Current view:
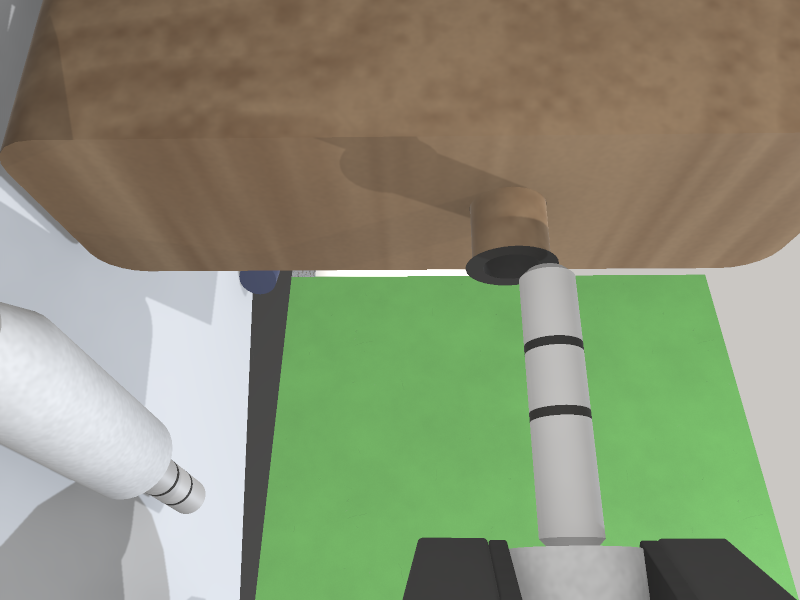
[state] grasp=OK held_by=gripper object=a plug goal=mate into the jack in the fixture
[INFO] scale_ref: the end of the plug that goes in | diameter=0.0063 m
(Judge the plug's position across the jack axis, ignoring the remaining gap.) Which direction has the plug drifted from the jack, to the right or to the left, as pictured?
It has drifted to the right.
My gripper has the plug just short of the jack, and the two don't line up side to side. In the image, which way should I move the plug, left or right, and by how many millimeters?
Left, 4 mm
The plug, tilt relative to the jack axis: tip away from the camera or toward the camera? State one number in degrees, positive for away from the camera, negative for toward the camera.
+1
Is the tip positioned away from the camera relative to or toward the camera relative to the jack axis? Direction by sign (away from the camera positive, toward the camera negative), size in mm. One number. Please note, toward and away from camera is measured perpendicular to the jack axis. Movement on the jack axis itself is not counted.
-1
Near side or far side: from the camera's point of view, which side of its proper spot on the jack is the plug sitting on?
Near side
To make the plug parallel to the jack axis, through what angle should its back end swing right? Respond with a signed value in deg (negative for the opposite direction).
0
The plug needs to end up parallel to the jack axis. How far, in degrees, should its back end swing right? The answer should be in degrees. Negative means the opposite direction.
0
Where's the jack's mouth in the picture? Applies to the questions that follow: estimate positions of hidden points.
(511,266)
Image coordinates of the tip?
(546,271)
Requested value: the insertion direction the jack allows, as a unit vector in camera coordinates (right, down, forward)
[0.00, -0.92, 0.38]
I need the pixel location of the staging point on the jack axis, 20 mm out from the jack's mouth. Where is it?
(523,436)
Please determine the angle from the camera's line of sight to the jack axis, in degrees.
65°
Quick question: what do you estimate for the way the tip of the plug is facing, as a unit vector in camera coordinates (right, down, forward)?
[0.00, -0.92, 0.40]
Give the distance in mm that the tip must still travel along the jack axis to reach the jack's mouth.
1 mm
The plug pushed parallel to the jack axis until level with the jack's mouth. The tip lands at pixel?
(545,261)
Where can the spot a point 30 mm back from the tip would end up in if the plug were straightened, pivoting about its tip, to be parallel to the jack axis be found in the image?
(571,549)
